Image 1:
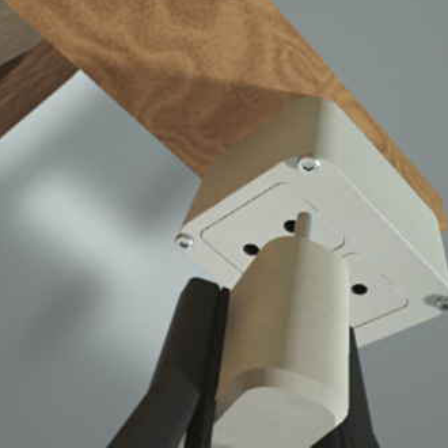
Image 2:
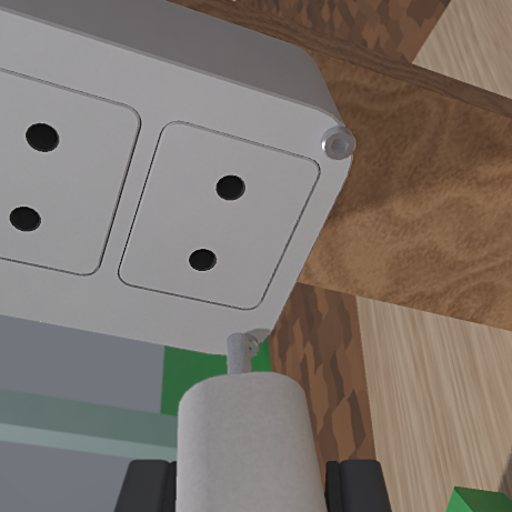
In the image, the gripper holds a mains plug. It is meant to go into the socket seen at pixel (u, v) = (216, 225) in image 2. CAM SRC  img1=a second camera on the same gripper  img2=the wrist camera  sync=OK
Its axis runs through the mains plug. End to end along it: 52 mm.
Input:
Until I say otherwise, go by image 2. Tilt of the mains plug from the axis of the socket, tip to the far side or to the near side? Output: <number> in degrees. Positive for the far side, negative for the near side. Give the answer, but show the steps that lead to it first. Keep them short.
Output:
Tip at (239, 373)
20 mm back along its center line: (245, 457)
If it were straight, that would be at (245, 457)
The difference has a component of 0.0 px to the far side
At about 3.58 px/mm, that's 0.0 / 3.58 = 0.0 mm
Its rear end leans asin(0.0 / 20) = 0° that way
Answer: 0
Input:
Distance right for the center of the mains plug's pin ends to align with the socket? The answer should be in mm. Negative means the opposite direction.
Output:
-2.6
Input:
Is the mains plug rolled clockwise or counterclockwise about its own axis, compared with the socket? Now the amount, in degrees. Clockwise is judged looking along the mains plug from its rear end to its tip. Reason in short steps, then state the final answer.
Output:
Across its tip, its midline runs from (228, 374) to (249, 372)
Matched to the socket, that would run from (229, 371) to (248, 375)
So it's rolled about 21° counterclockwise
Answer: 21° counterclockwise
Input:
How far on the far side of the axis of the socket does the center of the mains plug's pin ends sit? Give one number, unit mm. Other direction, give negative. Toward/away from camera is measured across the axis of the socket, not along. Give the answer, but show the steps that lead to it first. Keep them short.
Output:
Image 2: tip at (239, 373), socket at (216, 225)
Image 1: tip at (288, 237), socket at (271, 238)
Let g be the gap along the axis, d the offset away from image 2's camera, and s the offset to the right in image 2
s ≈ 2.6 mm
In image 2 it looks 30.4 mm out along the axis: 0.56 g + 0.83 d - 0.01 s = 30.4
In image 1 it looks -1.1 mm out along the axis: 0.72 g - 0.66 d - 0.22 s = -1.1
Solving: g = 20.3 mm, d = 23.0 mm
Answer: 23.0
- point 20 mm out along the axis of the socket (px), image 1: (261, 285)
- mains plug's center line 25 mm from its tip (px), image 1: (276, 314)
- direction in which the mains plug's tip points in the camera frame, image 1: [0.11, -0.51, 0.85]
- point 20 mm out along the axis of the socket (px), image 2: (219, 285)
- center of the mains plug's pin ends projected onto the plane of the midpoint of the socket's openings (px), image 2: (233, 307)
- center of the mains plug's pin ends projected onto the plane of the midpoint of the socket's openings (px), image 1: (295, 191)
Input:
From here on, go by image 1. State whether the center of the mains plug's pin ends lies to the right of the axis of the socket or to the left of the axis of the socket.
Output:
right
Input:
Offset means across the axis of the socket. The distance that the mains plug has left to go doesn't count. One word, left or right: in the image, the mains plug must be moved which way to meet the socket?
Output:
left
